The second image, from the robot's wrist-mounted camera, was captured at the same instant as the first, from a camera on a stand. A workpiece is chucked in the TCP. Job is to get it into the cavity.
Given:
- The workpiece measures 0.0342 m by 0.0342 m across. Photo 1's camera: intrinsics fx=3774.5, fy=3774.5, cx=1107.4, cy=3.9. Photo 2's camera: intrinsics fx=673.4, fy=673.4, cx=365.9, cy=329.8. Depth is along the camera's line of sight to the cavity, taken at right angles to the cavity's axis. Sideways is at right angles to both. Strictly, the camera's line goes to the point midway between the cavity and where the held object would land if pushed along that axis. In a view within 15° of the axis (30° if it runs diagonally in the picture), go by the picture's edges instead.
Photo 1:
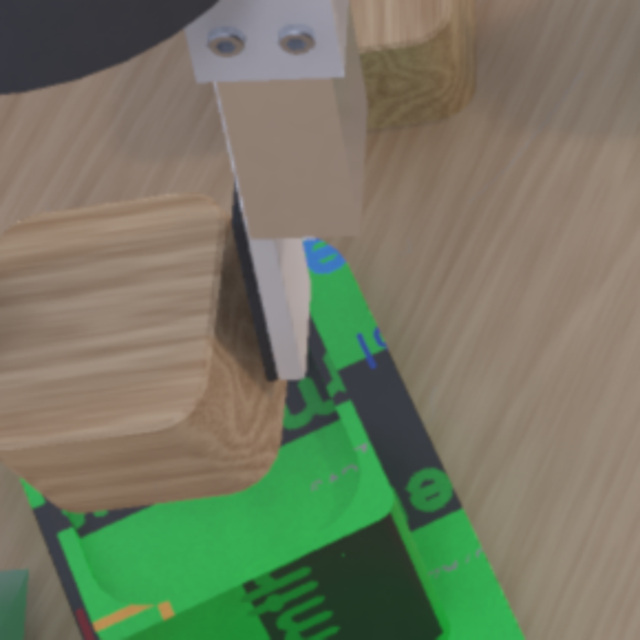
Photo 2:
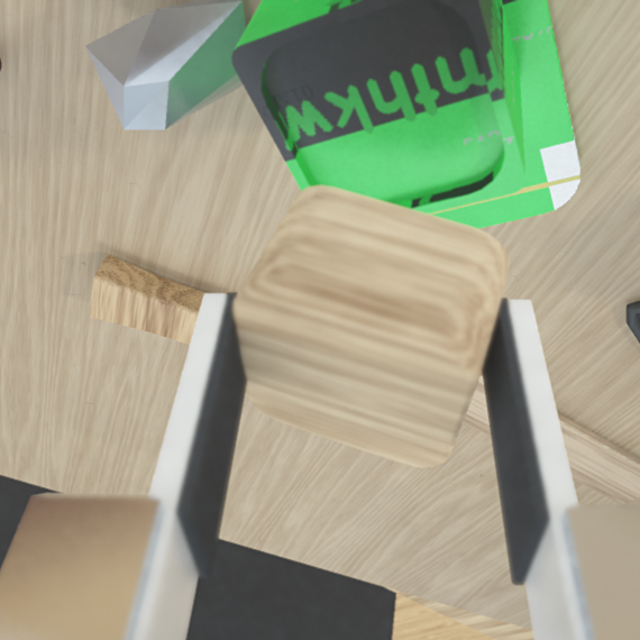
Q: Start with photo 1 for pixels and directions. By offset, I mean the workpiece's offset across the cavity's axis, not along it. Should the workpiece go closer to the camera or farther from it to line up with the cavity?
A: Farther
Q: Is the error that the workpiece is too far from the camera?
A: No
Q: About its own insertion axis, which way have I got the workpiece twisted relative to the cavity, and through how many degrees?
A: Clockwise, through 27 degrees.
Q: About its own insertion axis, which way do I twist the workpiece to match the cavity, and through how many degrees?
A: Counterclockwise, through 27 degrees.
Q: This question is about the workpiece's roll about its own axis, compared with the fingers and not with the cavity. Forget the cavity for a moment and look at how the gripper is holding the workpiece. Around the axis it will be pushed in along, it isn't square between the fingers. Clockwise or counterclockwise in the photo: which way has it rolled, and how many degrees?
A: clockwise, 3 degrees
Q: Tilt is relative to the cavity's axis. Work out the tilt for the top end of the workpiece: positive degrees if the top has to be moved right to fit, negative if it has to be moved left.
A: +12°
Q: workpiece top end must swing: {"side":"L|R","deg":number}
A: {"side":"R","deg":12}
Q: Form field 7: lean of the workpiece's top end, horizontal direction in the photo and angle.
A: Left, 12°
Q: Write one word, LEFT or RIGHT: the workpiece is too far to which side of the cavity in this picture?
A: RIGHT
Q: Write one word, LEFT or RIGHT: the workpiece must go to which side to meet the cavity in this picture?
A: LEFT
